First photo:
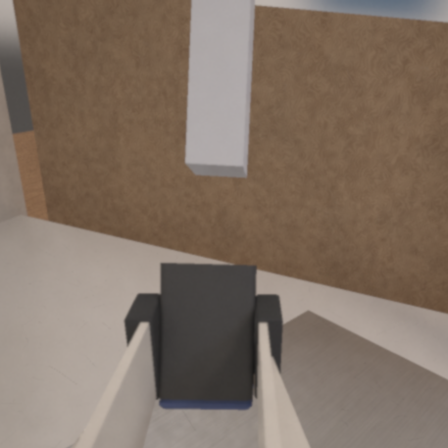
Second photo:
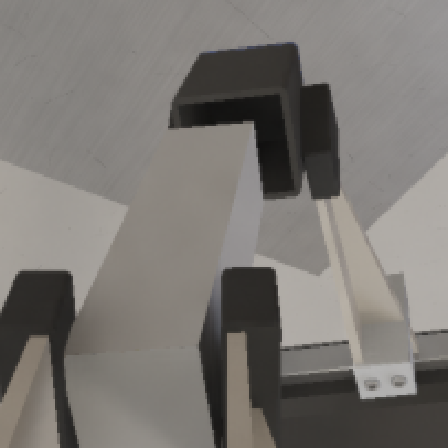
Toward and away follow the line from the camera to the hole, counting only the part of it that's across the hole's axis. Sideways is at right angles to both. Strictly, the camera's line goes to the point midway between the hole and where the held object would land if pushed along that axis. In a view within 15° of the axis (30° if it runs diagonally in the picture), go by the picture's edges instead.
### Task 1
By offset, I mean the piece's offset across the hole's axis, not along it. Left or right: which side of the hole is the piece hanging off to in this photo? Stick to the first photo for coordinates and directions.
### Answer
right
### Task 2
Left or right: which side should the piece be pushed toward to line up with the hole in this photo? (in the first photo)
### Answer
left
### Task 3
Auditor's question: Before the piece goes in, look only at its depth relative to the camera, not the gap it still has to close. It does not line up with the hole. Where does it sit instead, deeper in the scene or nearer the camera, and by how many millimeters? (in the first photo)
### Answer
Deeper in the scene, 7 mm
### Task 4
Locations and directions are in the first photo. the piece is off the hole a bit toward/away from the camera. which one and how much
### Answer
away, 7 mm
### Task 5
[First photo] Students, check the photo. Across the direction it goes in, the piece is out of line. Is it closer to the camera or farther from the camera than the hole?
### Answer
Farther
